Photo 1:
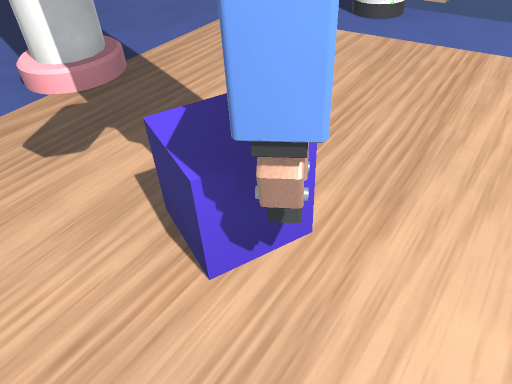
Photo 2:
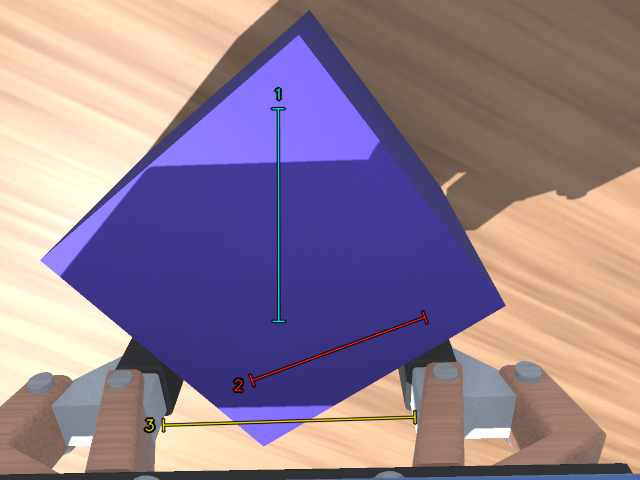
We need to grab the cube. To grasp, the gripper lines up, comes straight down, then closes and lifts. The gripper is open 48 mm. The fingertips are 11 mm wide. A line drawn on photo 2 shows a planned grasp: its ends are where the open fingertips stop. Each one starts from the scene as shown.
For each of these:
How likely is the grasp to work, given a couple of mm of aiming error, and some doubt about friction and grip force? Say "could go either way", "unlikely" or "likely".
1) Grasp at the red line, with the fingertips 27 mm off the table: unlikely
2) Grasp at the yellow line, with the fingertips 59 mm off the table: unlikely
